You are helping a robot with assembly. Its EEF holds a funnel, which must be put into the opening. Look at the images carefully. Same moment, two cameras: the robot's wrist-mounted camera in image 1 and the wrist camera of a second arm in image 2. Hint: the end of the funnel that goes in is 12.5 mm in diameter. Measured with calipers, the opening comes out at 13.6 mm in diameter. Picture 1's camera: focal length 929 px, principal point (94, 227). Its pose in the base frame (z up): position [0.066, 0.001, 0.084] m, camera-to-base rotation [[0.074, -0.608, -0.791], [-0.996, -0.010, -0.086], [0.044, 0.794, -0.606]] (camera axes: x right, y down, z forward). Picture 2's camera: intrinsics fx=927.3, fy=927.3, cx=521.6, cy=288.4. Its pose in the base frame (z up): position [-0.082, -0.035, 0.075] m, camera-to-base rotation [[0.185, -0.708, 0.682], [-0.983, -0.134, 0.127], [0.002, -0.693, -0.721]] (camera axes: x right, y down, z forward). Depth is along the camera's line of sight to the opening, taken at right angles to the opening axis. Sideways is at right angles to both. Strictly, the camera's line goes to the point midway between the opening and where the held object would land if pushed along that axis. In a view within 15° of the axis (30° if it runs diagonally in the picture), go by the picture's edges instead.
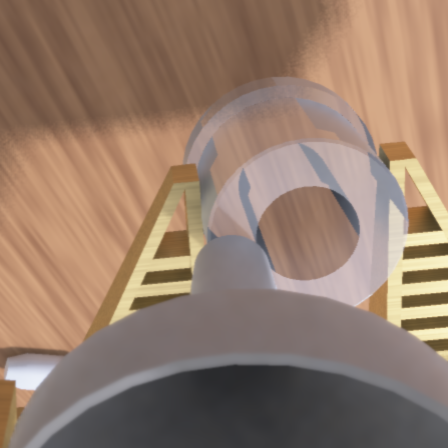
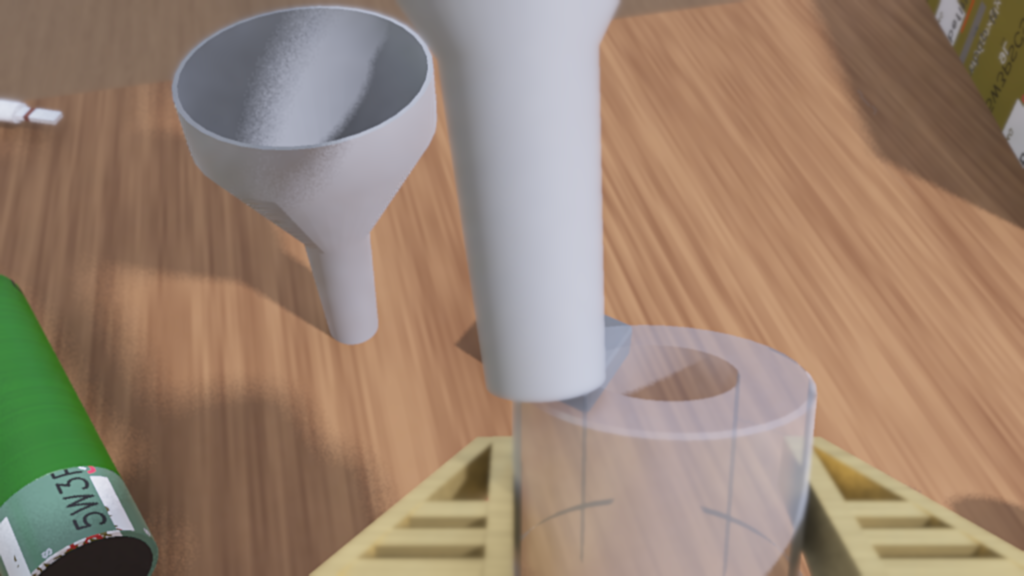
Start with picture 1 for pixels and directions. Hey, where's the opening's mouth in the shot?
(307, 234)
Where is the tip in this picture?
(231, 269)
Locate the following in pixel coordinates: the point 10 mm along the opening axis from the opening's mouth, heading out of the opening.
(323, 266)
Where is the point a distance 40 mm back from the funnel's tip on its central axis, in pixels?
(243, 438)
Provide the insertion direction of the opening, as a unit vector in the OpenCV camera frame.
[0.02, -0.39, 0.92]
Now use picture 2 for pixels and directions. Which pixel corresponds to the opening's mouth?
(661, 371)
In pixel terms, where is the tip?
(545, 380)
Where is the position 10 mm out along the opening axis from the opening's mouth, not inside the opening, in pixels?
(666, 261)
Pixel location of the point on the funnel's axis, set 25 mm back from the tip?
(519, 76)
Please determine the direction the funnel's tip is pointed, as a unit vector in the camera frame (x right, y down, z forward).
[0.09, 0.97, 0.23]
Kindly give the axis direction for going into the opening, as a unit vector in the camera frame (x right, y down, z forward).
[0.00, 0.96, 0.28]
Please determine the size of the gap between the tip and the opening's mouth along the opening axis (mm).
0.6 mm
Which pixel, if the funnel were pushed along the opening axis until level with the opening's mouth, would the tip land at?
(545, 387)
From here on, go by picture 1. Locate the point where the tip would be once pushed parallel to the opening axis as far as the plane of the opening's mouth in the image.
(230, 267)
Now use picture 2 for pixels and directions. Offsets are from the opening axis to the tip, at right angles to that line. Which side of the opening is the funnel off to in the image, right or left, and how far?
Left, 9.9 mm
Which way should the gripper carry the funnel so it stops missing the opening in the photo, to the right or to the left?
It should carry it to the right.
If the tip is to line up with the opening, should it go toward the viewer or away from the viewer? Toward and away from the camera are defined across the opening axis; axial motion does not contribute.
Away
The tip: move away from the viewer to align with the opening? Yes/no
Yes
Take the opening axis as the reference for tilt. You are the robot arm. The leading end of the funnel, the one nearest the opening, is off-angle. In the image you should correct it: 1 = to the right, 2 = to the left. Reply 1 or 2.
2
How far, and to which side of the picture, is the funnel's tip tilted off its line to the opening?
5° to the right
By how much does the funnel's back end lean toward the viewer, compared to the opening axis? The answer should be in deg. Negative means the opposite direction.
-2
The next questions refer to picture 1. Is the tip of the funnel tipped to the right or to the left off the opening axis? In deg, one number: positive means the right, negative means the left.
4
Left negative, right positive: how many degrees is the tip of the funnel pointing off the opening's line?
4°
